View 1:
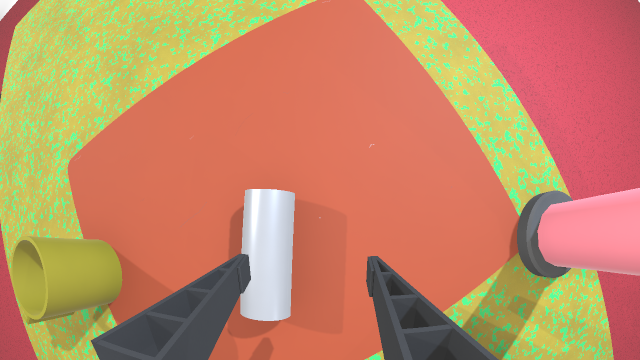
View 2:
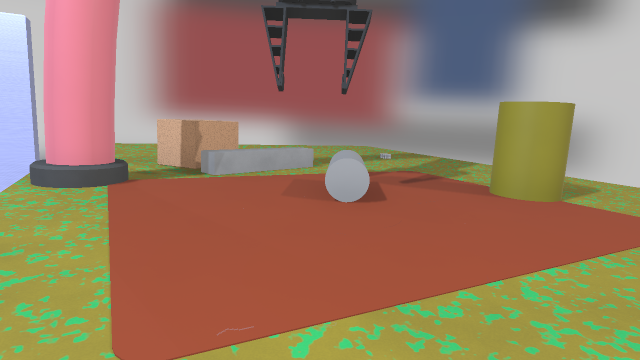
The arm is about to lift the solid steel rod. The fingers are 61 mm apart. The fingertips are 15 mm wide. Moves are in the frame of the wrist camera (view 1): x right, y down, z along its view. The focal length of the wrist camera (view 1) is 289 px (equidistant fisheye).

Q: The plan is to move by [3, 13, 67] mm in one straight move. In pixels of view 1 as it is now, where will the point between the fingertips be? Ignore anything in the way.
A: [315, 258]

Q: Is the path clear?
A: No

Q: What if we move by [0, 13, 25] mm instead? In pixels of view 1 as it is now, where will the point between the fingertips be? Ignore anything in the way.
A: [309, 277]

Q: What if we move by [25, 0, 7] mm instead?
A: [354, 264]

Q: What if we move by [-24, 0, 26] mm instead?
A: [270, 255]

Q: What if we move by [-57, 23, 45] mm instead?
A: [229, 277]

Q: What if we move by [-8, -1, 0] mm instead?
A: [290, 266]

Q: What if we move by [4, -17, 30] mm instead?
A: [316, 226]

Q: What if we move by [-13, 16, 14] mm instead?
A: [285, 287]

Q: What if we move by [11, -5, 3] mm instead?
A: [327, 258]
